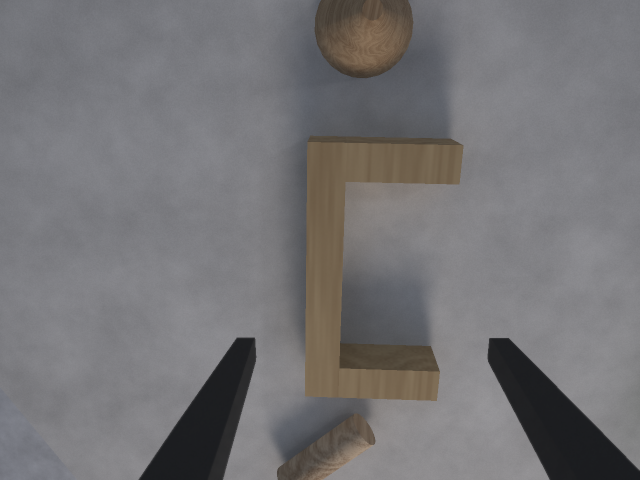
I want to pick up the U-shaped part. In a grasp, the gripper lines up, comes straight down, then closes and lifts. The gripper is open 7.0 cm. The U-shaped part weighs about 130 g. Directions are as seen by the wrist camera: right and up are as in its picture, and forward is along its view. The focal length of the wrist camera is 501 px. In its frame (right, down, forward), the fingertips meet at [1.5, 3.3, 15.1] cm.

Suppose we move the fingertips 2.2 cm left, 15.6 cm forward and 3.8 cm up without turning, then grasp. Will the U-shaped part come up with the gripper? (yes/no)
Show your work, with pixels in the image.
Open fingertips: [251, 231] and [365, 230]
Their height above the table: 2.5 cm
Way in: clear.
The fingers overlap it by 0.8 cm from their tips.
Width at the pads: 2.2 cm
Once gripped, the pads press on it head-on.
Weight: about 130 g
Center of mass: [354, 271], 3.4 cm horizontally from the middle of where it's gripped
The pads can hold that.
Answer: yes

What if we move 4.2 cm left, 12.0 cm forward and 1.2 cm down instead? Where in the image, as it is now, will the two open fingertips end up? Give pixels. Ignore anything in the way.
[206, 322] and [335, 322]
